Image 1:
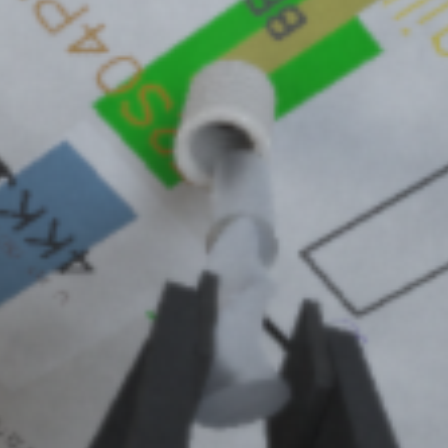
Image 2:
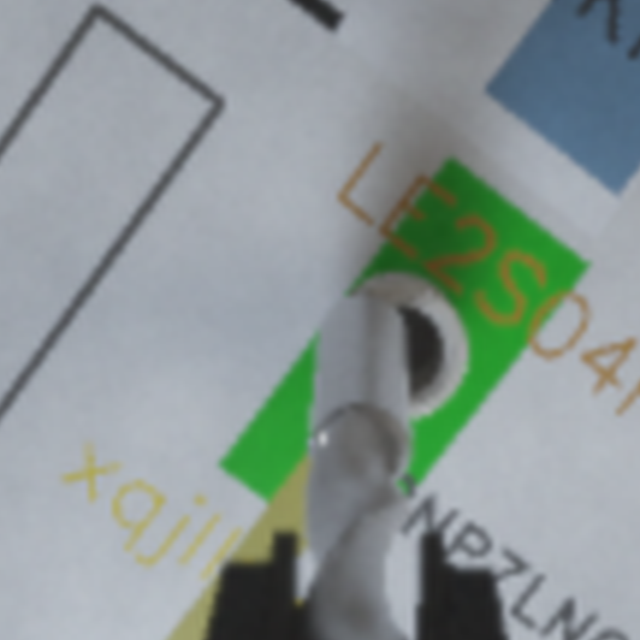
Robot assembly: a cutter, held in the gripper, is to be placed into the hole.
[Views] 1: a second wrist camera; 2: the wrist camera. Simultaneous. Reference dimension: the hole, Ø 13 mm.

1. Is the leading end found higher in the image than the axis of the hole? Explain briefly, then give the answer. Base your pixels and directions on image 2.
Leading end at (362, 332), hole at (398, 352)
Gap along the axis ≈ 1.4 mm
Pushed straight in, it lands at (362, 331)
Its miss has a component of 21.4 px toward the top of the picture
Scale that way ≈ 7.23 px/mm
Offset = 21.4 / 7.23 = 3.0 mm
Final answer: Yes
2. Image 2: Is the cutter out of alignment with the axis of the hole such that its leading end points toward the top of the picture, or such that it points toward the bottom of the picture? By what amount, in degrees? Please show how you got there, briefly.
Leading end at (362, 332)
50 mm back along its center line: (359, 500)
If it were straight, that would be at (360, 380)
The difference has a component of 123.3 px toward the bottom of the picture
At about 9.41 px/mm, that's 123.3 / 9.41 = 13.1 mm
Its back end leans asin(13.1 / 50) = 15° that way, so its leading end points toward the top of the picture
Final answer: 15 deg up
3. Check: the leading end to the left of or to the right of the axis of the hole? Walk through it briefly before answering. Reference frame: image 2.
Leading end at (362, 332), hole at (398, 352)
Gap along the axis ≈ 1.4 mm
Pushed straight in, it lands at (362, 331)
Its miss has a component of 36.3 px to the left
Scale that way ≈ 7.25 px/mm
Offset = 36.3 / 7.25 = 5.0 mm
Final answer: Left
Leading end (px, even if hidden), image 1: (242, 177)
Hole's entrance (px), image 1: (222, 154)
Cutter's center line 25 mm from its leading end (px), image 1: (242, 220)
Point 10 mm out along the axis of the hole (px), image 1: (217, 181)
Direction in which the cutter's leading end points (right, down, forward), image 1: [0.00, -0.22, 0.98]
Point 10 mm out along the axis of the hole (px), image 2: (400, 361)
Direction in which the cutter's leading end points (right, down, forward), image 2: [0.01, -0.44, 0.90]
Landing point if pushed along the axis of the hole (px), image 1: (242, 173)
